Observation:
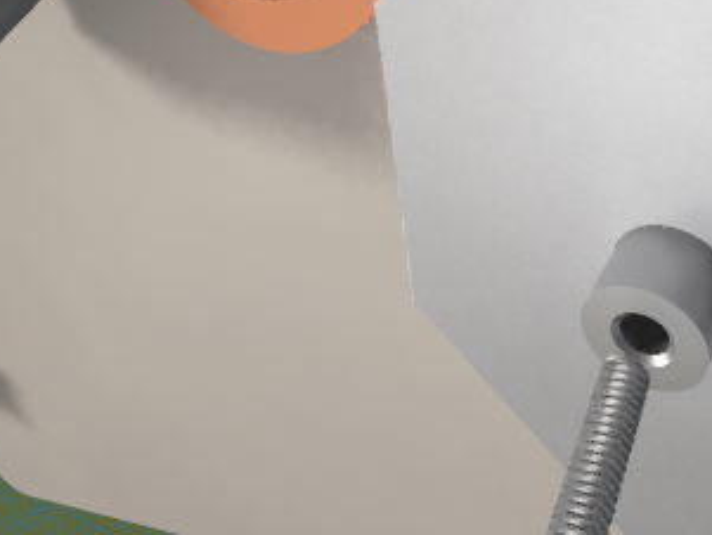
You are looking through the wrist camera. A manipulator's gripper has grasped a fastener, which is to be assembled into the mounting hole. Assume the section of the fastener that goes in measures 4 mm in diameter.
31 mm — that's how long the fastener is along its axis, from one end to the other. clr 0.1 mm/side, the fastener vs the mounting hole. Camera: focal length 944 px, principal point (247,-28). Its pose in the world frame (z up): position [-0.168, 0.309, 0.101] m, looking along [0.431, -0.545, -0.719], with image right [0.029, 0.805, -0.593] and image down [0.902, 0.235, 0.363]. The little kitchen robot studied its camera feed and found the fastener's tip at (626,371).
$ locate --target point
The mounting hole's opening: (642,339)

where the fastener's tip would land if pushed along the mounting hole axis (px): (641,339)
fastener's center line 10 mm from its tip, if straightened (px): (587,457)
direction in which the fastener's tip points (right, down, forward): [0.52, -0.43, 0.74]
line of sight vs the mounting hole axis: 44°
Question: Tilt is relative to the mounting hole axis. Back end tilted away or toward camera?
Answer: away
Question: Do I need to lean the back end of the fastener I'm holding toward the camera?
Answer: Yes.
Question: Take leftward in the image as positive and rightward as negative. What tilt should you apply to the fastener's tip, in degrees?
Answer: -5°
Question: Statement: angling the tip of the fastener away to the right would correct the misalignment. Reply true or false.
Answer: true
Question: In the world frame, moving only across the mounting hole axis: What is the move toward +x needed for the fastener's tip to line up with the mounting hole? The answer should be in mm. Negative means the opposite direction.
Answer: 0.0
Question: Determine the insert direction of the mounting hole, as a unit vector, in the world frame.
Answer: [0.00, 0.00, -1.00]
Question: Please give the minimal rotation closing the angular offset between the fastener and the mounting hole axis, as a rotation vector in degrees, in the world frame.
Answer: [5, -3, 0]
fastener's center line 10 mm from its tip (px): (597,467)
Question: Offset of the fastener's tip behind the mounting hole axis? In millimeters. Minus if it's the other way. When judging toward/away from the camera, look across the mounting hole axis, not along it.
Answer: 0.0
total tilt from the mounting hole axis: 6°
